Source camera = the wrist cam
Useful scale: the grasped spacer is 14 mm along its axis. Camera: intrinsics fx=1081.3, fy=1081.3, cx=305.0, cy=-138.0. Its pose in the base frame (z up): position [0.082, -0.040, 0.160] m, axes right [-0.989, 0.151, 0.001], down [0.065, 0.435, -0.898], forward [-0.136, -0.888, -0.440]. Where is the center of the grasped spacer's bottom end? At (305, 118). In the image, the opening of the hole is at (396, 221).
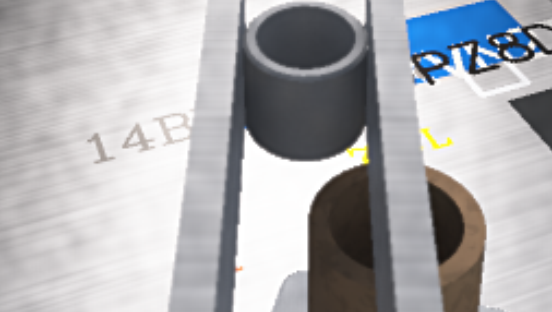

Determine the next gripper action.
Swing the grasped spacer's tail end 4° farther from the camera, pivoting on its lower end. Move the grasped spacer 12.6 mm right and 11.6 mm closer to the camera. Then guide it straight in.
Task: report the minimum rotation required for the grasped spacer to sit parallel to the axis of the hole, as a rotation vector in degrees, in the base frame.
[4, 0, 0]
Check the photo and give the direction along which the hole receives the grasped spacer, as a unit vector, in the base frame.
[0.00, 0.00, -1.00]
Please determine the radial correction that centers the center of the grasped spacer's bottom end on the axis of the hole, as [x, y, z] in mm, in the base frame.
[-10.0, 13.9, 0.0]
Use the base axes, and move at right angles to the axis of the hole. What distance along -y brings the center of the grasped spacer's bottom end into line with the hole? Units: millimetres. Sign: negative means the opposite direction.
-13.9
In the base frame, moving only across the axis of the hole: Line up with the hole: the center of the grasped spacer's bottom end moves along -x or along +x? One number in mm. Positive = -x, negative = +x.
+10.0
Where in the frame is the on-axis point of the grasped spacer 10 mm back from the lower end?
(305, 62)
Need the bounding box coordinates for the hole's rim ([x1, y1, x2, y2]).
[329, 174, 464, 273]
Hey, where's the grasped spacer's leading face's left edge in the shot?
(245, 115)
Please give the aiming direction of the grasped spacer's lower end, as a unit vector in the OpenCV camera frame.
[0.00, 0.87, 0.50]
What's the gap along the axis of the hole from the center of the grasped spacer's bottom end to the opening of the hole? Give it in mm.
6.9 mm
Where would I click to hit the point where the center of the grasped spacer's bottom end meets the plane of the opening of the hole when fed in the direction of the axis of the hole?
(305, 157)
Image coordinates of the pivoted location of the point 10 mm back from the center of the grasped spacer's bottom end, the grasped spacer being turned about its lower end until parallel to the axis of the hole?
(305, 59)
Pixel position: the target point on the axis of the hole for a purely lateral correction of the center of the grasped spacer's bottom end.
(398, 180)
